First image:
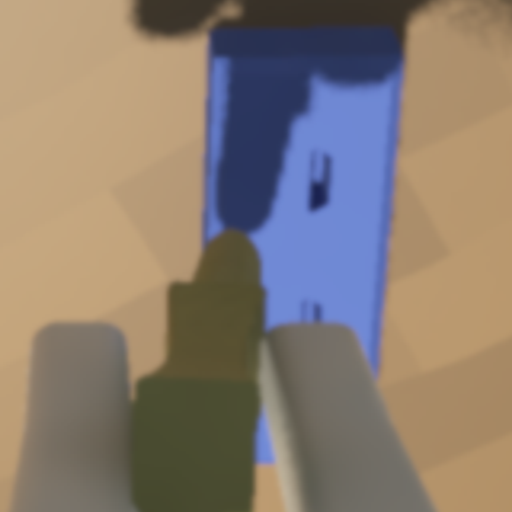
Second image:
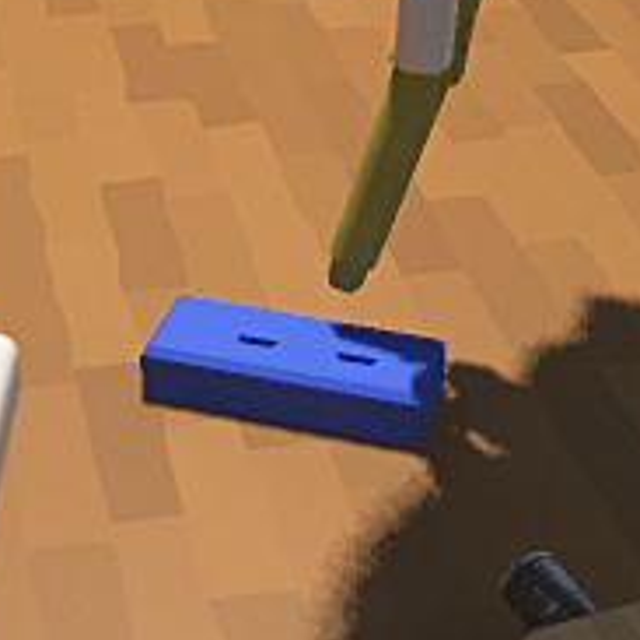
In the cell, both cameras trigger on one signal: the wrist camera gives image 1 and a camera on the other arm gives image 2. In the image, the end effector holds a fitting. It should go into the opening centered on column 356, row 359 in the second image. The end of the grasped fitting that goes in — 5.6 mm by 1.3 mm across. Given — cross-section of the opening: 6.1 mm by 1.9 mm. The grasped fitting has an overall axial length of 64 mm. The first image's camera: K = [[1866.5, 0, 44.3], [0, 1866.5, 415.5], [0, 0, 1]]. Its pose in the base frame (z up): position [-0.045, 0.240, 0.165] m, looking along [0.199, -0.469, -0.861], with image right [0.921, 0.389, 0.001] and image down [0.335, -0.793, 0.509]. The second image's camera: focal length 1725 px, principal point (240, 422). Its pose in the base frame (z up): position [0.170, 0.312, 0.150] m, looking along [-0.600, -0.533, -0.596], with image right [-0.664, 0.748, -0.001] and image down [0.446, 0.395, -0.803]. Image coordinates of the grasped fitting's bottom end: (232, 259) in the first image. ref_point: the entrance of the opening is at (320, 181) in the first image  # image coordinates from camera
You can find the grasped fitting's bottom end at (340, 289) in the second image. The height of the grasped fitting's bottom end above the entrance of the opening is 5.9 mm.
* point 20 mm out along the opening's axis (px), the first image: (351, 280)
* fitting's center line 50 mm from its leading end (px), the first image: (205, 403)
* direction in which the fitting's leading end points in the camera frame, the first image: [0.13, -0.26, 0.96]
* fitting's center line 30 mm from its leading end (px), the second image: (410, 106)
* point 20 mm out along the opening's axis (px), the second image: (361, 238)
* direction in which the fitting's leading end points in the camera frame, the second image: [-0.29, 0.79, 0.54]
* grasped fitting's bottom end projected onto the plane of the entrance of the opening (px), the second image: (338, 323)
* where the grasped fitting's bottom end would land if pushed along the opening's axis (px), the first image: (226, 231)

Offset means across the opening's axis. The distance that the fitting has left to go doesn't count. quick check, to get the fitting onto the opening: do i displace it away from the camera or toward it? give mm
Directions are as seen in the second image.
toward the camera, 9 mm

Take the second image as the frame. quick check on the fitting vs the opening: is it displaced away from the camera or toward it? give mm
away from the camera, 9 mm

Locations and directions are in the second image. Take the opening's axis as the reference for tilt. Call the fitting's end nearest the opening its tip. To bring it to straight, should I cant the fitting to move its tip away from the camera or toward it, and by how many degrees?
Tip away from the camera, 4°

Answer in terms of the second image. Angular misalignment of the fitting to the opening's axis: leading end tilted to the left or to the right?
left

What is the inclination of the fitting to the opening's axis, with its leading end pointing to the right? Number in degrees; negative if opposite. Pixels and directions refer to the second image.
-17

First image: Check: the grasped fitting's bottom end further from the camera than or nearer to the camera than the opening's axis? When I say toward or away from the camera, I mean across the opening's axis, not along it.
further

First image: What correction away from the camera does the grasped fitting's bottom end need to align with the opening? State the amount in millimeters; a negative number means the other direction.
-2
